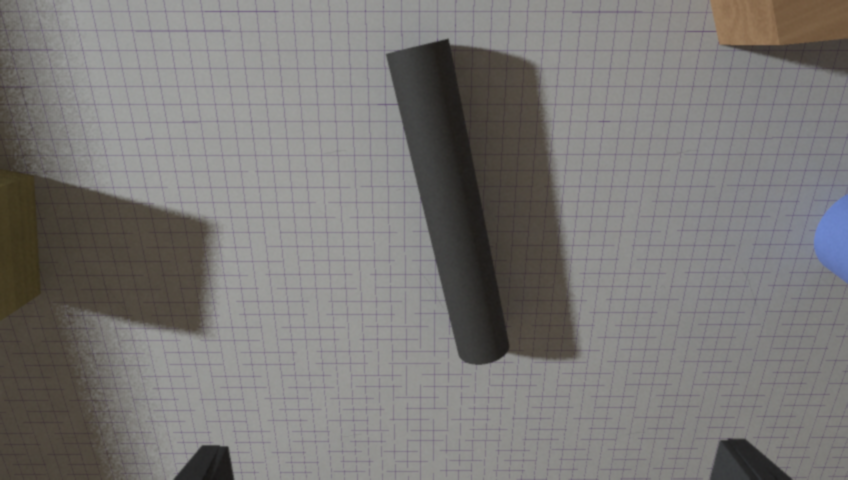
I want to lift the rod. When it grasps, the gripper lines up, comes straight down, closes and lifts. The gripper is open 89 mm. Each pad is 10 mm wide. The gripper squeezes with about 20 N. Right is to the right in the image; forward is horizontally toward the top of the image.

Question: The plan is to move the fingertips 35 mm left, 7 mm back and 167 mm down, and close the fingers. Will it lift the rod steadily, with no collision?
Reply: No

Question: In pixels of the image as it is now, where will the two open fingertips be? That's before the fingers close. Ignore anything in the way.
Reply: [276, 214] and [457, 213]

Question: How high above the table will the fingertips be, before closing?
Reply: 11 mm
